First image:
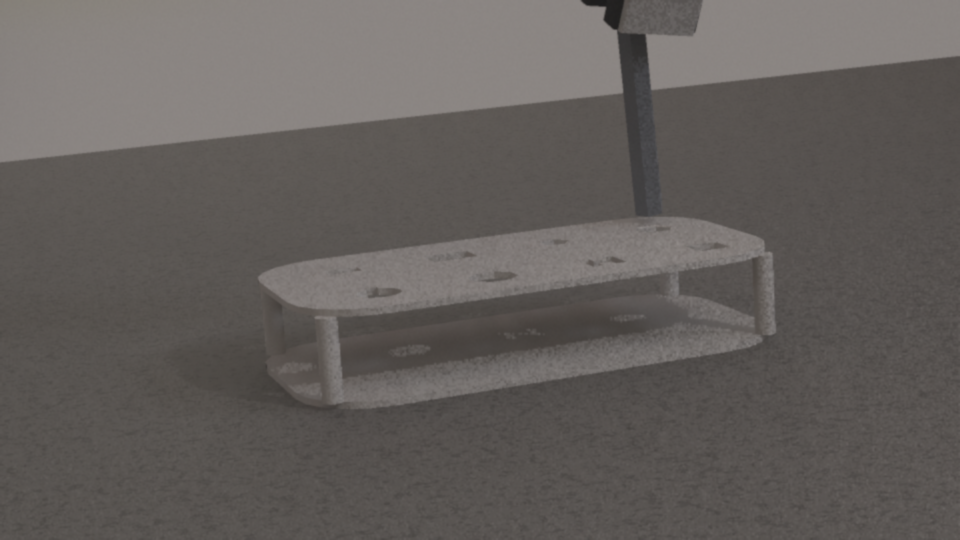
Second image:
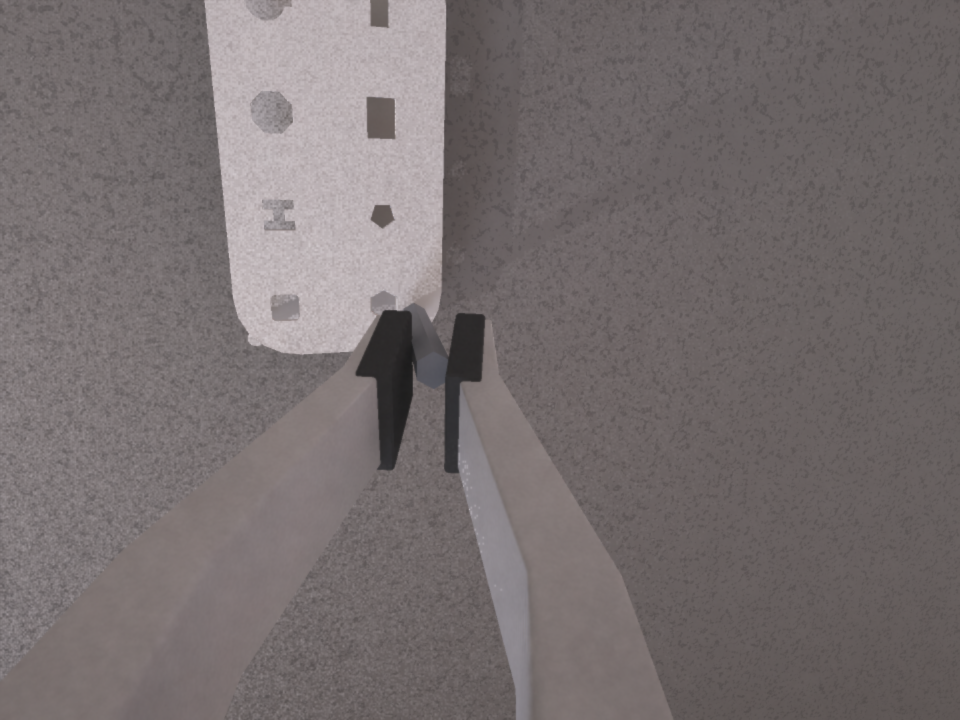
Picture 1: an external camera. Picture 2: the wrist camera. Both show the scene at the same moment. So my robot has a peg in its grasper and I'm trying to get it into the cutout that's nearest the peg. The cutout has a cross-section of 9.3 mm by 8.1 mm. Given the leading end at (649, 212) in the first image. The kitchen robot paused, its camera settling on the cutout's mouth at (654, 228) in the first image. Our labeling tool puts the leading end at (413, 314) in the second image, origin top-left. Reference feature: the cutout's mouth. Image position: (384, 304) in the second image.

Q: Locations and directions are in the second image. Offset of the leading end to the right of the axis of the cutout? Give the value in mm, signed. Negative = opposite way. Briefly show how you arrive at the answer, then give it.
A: Leading end at (413, 314), cutout at (384, 304)
Gap along the axis ≈ 2.7 mm
Pushed straight in, it lands at (412, 312)
Its miss has a component of 27.8 px right
Scale that way ≈ 3.03 px/mm
Offset = 27.8 / 3.03 = 9.2 mm
Answer: 9.2
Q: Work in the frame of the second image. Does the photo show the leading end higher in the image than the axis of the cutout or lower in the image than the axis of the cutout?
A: lower
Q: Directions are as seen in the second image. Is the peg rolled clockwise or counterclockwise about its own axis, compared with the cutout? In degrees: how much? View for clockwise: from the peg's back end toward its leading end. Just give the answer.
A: 0°
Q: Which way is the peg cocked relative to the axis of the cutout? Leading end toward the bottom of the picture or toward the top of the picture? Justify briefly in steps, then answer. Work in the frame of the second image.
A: Leading end at (413, 314)
50 mm back along its center line: (424, 344)
If it were straight, that would be at (451, 364)
The difference has a component of 21.9 px toward the top of the picture
At about 3.75 px/mm, that's 21.9 / 3.75 = 5.8 mm
Its back end leans asin(5.8 / 50) = 7° that way, so its leading end points toward the bottom of the picture
Answer: down
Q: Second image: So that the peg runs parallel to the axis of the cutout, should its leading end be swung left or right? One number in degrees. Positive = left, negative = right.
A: 8
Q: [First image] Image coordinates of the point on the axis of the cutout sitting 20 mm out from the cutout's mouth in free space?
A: (650, 153)
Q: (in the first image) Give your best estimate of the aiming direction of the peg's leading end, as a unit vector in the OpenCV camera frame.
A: [0.13, 0.93, 0.36]
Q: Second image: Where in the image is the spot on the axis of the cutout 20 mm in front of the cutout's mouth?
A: (393, 320)
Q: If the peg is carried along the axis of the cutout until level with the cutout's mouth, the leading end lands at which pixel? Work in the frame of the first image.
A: (649, 222)
